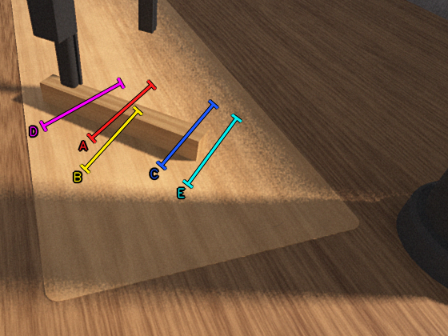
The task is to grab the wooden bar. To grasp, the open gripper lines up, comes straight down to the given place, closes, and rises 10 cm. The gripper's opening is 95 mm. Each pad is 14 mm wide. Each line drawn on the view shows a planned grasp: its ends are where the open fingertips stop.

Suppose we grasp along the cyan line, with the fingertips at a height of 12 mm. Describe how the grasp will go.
The fingers miss it, and close on air.
